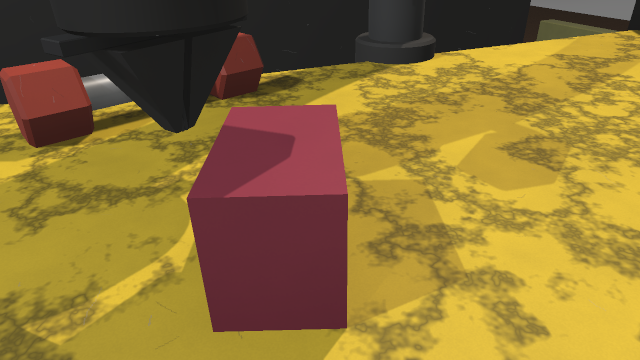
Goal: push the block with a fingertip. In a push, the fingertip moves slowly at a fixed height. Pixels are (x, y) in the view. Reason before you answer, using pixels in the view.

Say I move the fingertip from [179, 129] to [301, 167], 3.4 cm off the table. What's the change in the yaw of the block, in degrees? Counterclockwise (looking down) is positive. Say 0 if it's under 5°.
Center of mass: [282, 204]
Looking along the push, its line passes 1.8 cm left of the center of mass.
Pushing on the left turns it clockwise.
Answer: -29
